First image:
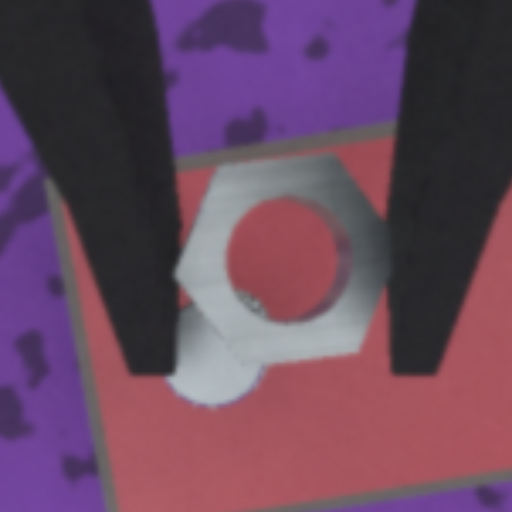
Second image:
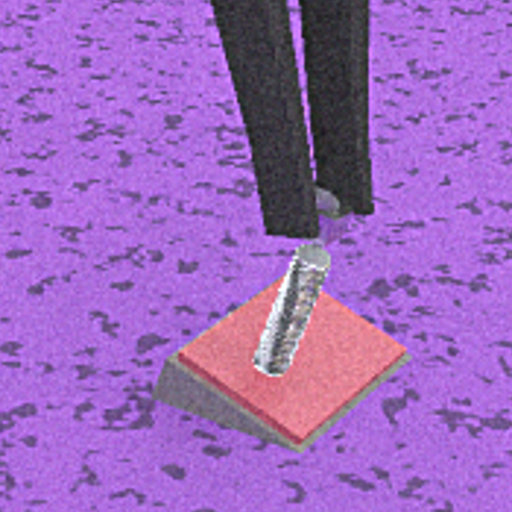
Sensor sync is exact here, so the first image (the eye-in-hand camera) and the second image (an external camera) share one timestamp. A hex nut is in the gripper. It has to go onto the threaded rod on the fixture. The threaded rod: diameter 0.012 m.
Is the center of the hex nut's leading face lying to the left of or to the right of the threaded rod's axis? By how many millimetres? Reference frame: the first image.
right, 7.1 mm
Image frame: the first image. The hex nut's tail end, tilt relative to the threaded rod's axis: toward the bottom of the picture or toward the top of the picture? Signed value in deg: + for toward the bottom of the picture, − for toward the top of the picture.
0
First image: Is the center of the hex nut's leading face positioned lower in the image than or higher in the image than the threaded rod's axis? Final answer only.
higher
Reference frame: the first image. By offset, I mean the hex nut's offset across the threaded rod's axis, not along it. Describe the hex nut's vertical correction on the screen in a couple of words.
Move it down
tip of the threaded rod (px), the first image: (211, 353)
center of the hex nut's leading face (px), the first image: (278, 260)
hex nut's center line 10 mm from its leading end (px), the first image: (289, 260)
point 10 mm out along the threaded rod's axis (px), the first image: (206, 360)
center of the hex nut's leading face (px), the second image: (308, 225)
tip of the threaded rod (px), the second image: (314, 255)
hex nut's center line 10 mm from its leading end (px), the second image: (320, 199)
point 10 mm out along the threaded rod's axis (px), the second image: (324, 230)
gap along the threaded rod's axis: 2.0 mm
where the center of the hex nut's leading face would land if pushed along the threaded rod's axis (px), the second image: (306, 230)
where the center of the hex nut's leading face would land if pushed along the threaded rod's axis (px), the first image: (278, 260)
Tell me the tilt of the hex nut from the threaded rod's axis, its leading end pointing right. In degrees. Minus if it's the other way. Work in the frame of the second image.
-3
